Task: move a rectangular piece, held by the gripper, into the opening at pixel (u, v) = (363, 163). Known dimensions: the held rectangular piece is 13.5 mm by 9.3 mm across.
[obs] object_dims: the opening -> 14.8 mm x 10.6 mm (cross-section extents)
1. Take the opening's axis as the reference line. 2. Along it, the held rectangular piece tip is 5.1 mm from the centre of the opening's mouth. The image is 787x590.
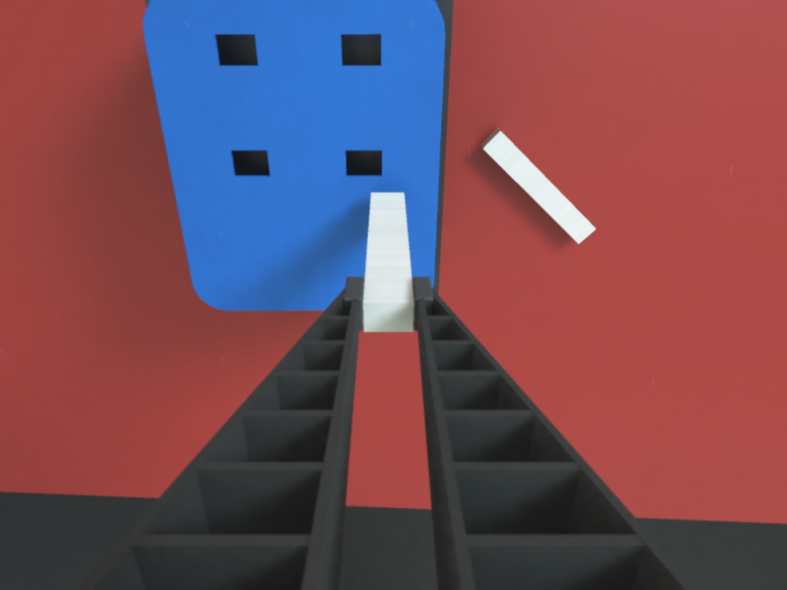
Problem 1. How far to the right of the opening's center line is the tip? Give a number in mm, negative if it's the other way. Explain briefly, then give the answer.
Tip at (387, 203), opening at (363, 163)
Gap along the axis ≈ 5.1 mm
Pushed straight in, it lands at (387, 199)
Its miss has a component of 26.1 px to the right
Scale that way ≈ 2.42 px/mm
Offset = 26.1 / 2.42 = 10.8 mm
Final answer: 10.8
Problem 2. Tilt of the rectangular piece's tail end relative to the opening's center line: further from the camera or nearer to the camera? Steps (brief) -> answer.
If it were straight, the rectangular piece would be seen about 18° from end-on
It's seen about 20° from end-on
Its tail end leans 20 - 18 = 2° further from the camera, so its tip points nearer to the camera
Final answer: further
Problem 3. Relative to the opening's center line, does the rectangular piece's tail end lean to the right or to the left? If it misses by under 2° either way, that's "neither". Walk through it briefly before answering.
Tip at (387, 203)
50 mm back along its center line: (388, 256)
If it were straight, that would be at (387, 251)
The difference has a component of 0.8 px to the right
At about 3.02 px/mm, that's 0.8 / 3.02 = 0.3 mm
Its tail end leans asin(0.3 / 50) = 0° that way
Final answer: neither
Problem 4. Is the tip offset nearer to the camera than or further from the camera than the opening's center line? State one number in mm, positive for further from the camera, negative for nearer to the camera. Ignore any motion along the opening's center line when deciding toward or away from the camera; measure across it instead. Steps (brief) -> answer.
Tip at (387, 203), opening at (363, 163)
Gap along the axis ≈ 5.1 mm
Pushed straight in, it lands at (387, 199)
Its miss has a component of 33.8 px further from the camera
Scale that way ≈ 2.37 px/mm
Offset = 33.8 / 2.37 = 14.3 mm
Final answer: 14.3
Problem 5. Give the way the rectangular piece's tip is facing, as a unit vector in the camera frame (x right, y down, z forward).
[0.00, -0.51, 0.86]
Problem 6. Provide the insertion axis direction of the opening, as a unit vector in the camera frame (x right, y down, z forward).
[0.00, -0.48, 0.88]
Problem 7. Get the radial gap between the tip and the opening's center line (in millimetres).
17.9
